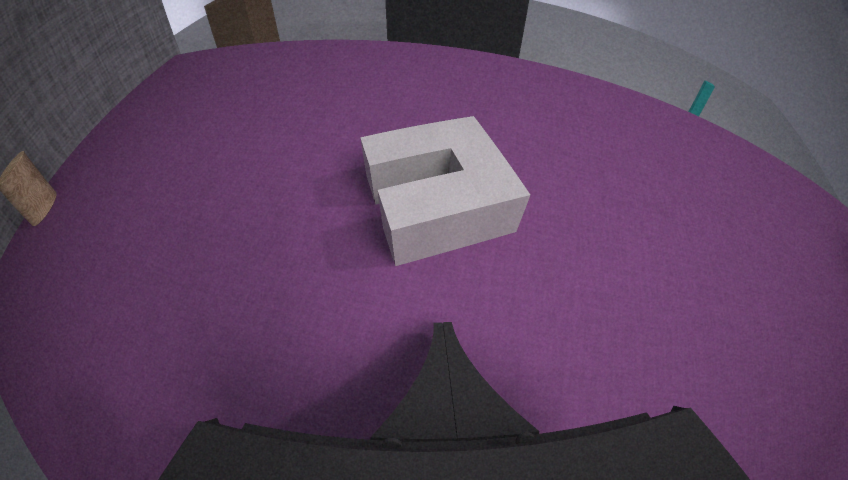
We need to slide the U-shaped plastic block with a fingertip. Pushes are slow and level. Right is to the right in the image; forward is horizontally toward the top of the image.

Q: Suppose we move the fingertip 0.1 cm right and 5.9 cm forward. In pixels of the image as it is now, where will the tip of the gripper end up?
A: (441, 227)

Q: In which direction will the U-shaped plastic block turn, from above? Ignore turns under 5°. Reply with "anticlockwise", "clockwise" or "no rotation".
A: no rotation

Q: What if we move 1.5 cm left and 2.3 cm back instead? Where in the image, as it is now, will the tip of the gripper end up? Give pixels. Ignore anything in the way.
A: (408, 381)
